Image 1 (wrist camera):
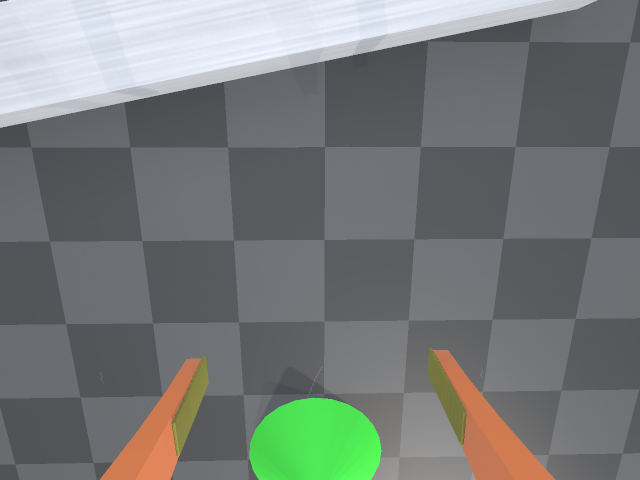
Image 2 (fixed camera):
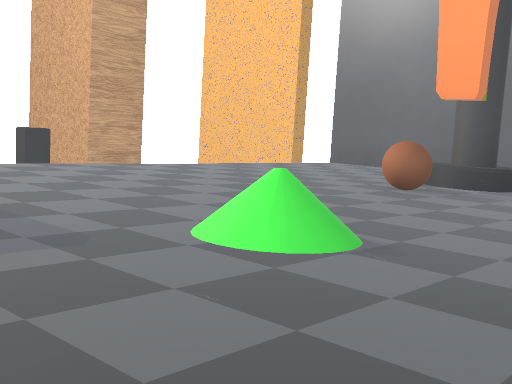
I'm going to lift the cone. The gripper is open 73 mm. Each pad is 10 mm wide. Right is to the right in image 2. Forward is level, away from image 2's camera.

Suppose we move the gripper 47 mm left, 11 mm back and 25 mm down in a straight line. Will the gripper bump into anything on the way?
No
